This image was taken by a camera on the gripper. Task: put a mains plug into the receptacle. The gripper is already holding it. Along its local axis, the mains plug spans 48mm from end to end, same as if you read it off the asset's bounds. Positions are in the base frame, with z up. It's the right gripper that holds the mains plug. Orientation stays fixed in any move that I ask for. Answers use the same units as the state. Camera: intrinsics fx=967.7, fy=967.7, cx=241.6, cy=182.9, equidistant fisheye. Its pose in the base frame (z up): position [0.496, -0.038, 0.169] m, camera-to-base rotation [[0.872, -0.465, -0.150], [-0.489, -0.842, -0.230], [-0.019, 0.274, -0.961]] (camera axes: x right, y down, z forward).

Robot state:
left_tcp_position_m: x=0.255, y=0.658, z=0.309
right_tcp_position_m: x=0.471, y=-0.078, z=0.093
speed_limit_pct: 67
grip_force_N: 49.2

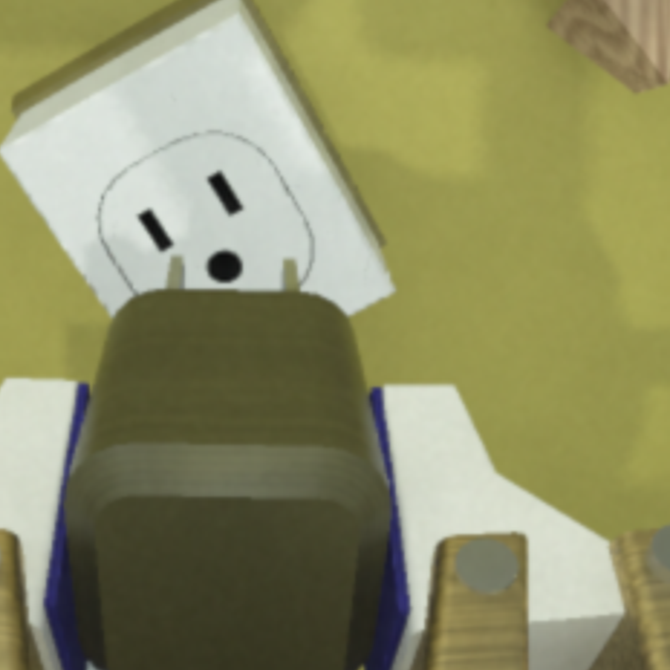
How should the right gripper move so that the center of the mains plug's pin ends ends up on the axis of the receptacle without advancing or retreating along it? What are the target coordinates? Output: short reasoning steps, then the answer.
Now at x=0.471, y=-0.078, z=0.093
Move by x=-0.007, y=-0.005, z=0.000
x: 0.471 - 0.007 = 0.464
y: -0.078 - 0.005 = -0.083
z: 0.093 + 0.000 = 0.093
Answer: x=0.464, y=-0.083, z=0.093

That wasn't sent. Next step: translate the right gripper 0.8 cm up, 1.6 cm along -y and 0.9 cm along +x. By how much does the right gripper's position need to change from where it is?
x=0.009, y=-0.016, z=0.008
